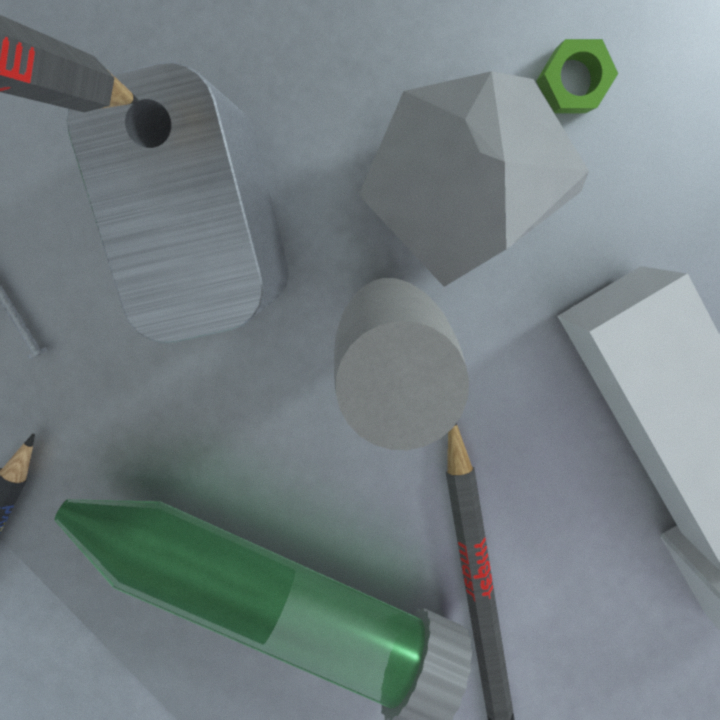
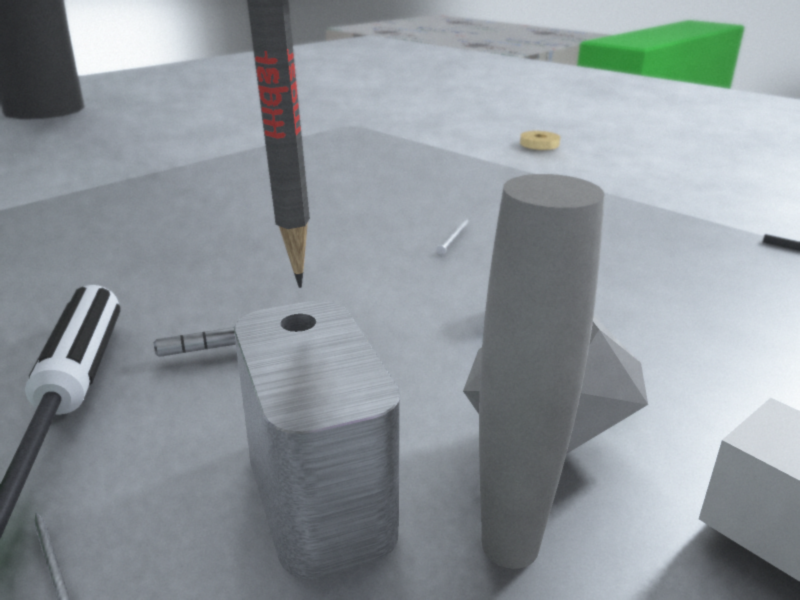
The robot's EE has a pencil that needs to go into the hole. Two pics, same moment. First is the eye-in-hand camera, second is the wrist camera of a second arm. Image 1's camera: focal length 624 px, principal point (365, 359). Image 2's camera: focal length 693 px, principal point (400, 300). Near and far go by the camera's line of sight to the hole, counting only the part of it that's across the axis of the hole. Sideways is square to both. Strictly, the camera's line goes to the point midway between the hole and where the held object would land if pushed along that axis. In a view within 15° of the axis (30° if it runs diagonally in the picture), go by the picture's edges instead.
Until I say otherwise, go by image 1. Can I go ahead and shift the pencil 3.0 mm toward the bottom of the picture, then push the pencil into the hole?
No. Tilt the pencil's rear end 4 degrees toward the top of the picture, pivoting on its leading end. Then make that move, and slide it straight in.
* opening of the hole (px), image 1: (148, 123)
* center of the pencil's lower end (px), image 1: (136, 100)
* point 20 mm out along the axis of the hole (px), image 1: (107, 105)
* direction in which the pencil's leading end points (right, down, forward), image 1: [0.04, -0.27, 0.96]
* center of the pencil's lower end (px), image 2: (300, 287)
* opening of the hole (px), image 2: (298, 322)
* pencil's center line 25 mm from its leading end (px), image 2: (290, 197)
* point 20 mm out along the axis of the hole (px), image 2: (293, 252)
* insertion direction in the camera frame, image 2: [-0.01, 0.88, 0.48]
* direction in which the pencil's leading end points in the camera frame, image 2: [0.02, 0.85, 0.53]
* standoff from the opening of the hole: 9.0 mm
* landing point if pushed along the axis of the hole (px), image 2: (302, 316)
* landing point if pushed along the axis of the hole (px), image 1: (152, 109)
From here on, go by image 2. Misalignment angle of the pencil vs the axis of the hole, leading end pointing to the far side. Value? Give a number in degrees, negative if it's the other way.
+3
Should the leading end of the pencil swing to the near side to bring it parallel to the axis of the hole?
yes
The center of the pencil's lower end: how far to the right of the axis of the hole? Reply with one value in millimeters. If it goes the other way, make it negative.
+1.1
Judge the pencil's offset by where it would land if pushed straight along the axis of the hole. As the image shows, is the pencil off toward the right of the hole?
Yes
